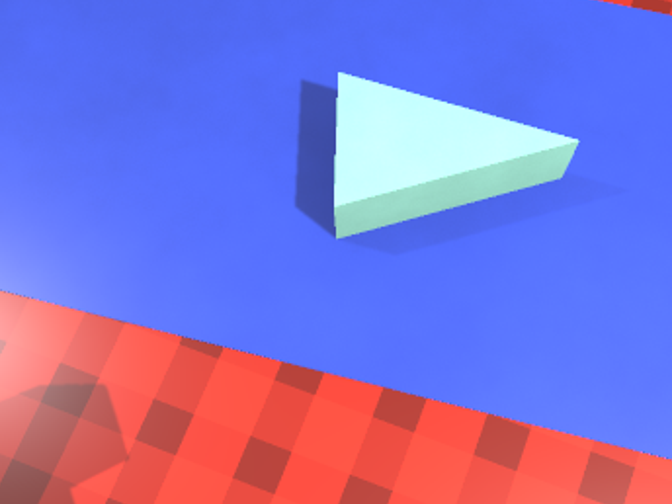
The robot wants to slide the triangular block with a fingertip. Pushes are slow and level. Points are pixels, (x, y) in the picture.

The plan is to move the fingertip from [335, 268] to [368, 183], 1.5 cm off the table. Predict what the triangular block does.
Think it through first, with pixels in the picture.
In the picture, it goes mostly up.
The center of mass is at [414, 158].
The push's line passes left of the center of mass.
Pushing up, left of the center of mass, turns it clockwise.
Answer: It slides, and turns clockwise by about 25° (seen from above).
